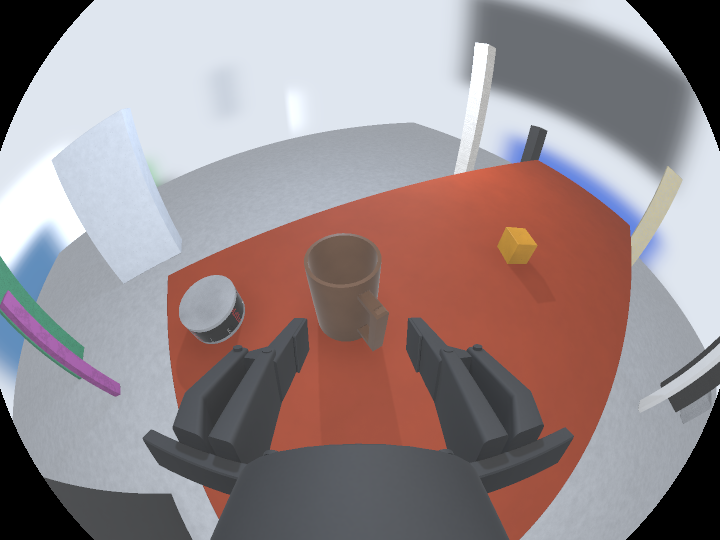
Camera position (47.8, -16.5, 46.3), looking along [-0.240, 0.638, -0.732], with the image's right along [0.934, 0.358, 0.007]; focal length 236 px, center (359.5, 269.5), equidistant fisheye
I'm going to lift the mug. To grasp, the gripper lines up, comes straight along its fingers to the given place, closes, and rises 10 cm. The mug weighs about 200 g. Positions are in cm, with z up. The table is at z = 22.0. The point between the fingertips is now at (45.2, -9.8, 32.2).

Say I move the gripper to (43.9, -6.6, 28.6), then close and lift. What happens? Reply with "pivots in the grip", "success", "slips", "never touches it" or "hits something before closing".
success
